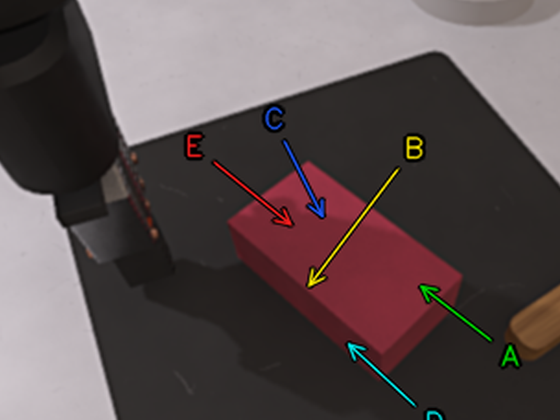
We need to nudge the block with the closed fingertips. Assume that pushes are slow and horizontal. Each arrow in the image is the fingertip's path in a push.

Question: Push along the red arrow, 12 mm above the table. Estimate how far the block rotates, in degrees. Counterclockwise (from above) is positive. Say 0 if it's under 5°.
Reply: 0
